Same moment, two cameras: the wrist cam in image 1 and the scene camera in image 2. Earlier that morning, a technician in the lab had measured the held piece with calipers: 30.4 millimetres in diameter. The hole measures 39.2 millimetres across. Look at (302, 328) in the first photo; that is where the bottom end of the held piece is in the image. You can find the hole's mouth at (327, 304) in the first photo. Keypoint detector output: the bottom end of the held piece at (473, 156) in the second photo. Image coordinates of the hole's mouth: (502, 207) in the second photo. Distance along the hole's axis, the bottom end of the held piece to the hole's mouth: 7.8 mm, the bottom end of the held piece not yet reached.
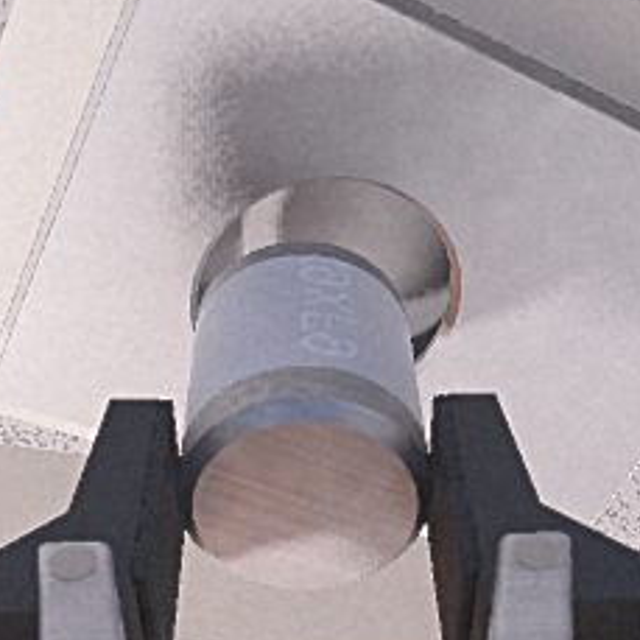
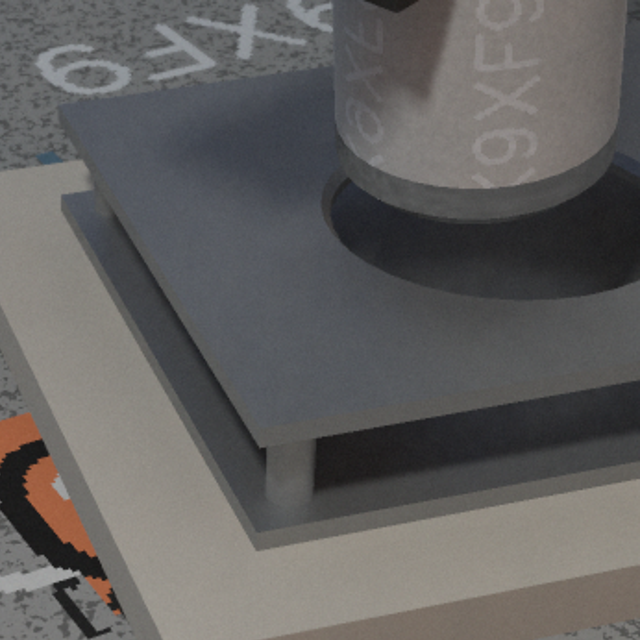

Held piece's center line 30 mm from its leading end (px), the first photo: (304, 460)
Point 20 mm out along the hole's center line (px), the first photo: (348, 378)
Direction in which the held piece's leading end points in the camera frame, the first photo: [-0.03, -0.63, 0.78]
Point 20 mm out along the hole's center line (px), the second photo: (519, 45)
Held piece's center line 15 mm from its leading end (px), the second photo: (477, 37)
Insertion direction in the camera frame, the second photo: [0.03, 0.82, 0.57]
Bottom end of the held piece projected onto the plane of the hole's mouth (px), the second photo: (468, 218)
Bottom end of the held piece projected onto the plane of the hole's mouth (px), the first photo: (295, 300)
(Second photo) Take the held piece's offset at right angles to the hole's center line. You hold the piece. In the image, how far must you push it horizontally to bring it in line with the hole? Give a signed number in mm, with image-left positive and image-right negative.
-3.7 mm
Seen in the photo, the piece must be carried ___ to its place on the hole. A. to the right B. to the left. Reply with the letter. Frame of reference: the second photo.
A
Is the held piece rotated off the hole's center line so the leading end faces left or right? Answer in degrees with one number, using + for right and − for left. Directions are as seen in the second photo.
+3
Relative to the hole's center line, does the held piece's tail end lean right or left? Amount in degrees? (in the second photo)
Left, 3°
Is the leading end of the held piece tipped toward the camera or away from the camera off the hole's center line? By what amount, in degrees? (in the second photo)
Away, 6°
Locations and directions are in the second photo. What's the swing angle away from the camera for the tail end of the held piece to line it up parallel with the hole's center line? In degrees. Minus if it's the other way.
+6
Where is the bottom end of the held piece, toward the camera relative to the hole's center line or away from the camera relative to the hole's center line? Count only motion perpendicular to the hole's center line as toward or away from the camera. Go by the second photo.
Toward
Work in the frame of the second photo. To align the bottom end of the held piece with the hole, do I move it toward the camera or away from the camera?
Away
